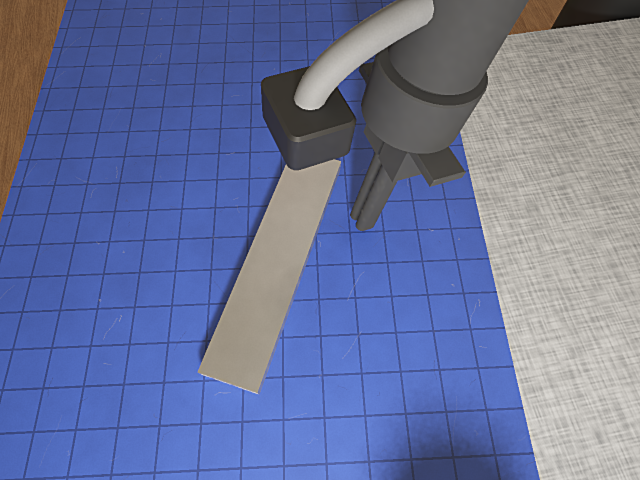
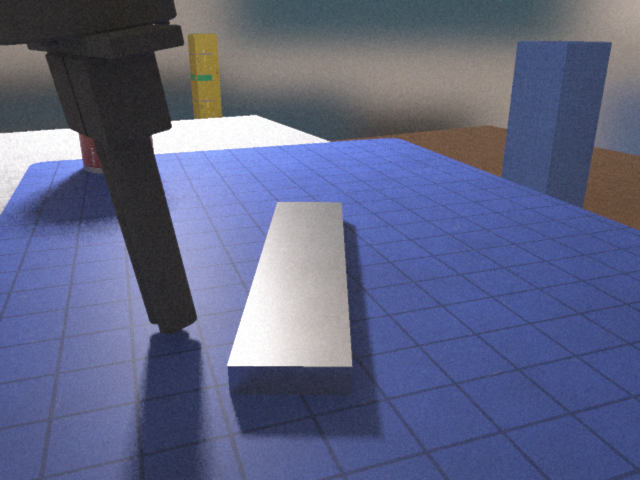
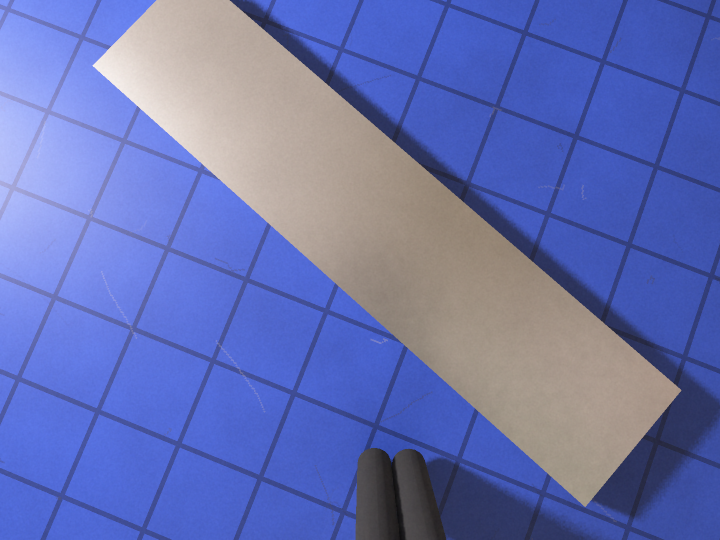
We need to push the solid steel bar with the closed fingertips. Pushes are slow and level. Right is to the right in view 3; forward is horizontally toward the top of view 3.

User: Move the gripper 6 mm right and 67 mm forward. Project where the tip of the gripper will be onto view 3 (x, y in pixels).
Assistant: (410, 256)

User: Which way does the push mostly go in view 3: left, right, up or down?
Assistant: up

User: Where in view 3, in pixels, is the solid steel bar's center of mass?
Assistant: (376, 226)

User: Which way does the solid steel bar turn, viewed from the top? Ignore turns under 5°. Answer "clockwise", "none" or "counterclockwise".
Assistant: counterclockwise
